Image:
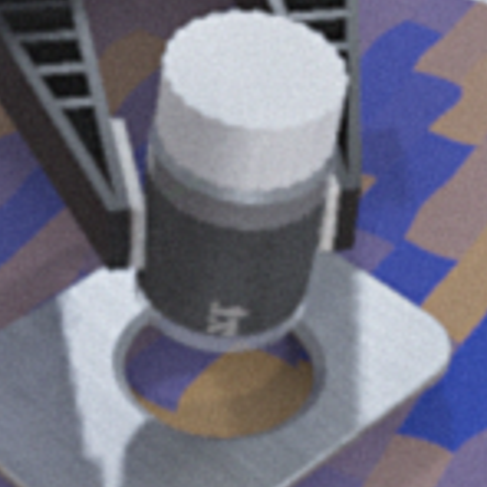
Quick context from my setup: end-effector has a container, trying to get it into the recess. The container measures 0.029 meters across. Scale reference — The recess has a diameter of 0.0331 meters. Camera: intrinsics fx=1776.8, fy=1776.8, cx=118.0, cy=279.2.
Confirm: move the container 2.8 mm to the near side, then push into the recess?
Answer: Not yet. Tilt the container's top 3.9 degrees left and 3.8 degrees to the far side, pivoting on its lower end. Then make that move, and push it straight in.

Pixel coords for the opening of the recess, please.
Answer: (219, 362)

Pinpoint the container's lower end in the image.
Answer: (217, 296)

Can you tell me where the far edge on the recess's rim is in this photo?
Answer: (223, 297)

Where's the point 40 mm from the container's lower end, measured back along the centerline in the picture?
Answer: (247, 116)

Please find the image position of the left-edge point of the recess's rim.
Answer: (123, 355)

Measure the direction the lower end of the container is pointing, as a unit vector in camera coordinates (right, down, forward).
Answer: [-0.07, 0.69, 0.72]

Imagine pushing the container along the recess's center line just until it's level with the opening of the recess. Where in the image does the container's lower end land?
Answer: (213, 350)

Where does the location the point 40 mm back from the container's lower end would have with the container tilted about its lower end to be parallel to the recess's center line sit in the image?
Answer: (230, 104)
